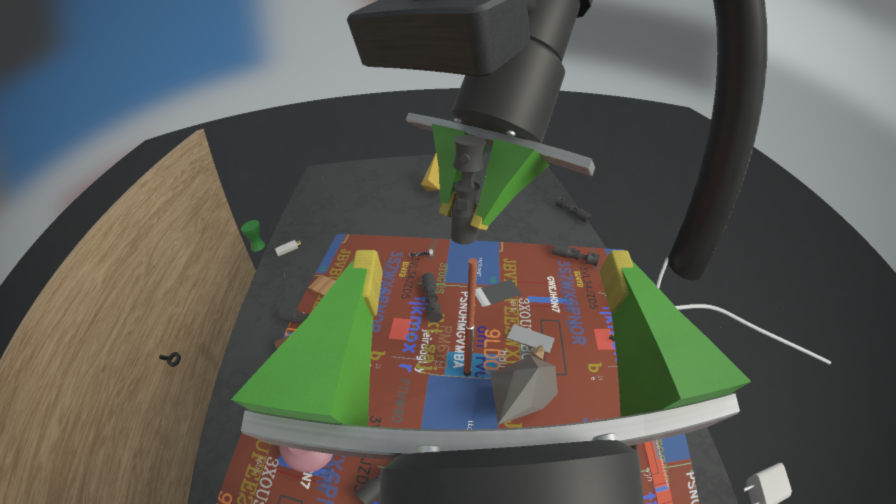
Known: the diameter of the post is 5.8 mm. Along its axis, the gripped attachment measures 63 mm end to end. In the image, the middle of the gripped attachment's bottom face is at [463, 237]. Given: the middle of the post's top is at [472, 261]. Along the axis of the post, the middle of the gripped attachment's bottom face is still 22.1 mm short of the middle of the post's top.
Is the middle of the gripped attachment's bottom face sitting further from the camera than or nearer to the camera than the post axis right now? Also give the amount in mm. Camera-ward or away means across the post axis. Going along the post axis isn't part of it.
Nearer, 3 mm
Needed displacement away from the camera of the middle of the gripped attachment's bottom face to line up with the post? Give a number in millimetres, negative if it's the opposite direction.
3
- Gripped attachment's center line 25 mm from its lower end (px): [465, 202]
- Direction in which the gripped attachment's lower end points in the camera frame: [-0.04, 0.78, 0.62]
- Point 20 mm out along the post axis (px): [473, 236]
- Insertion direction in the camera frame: [0.00, 0.77, 0.64]
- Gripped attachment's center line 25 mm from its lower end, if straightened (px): [464, 202]
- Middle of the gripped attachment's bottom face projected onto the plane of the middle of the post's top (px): [462, 264]
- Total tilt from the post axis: 3°
